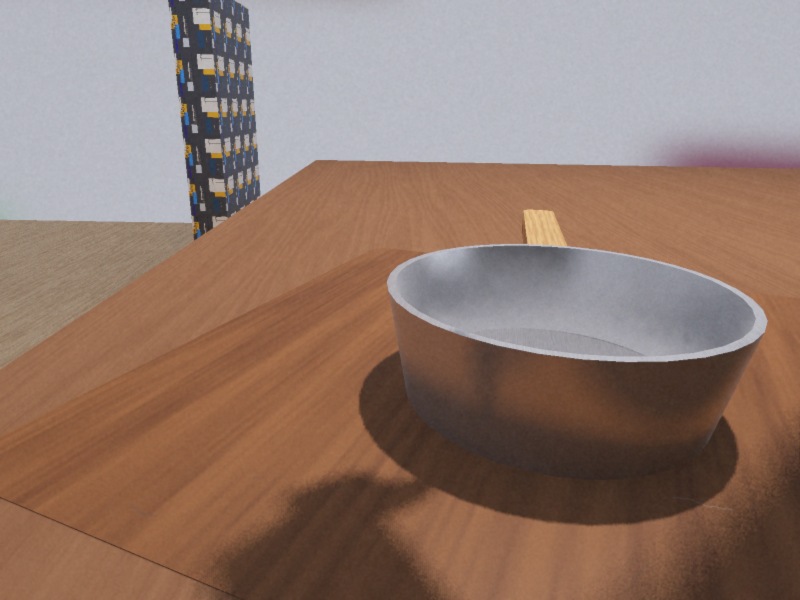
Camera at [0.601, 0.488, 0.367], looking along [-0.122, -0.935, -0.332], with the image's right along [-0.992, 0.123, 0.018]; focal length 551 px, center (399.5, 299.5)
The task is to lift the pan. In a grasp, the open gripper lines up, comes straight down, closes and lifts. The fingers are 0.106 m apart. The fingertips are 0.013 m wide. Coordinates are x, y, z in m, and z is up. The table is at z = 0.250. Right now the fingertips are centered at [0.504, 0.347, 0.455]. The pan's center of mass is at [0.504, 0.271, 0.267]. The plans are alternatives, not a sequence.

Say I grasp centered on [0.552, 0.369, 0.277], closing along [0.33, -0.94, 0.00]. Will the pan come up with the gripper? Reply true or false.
false

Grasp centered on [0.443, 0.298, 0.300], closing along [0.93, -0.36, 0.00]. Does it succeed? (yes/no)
no
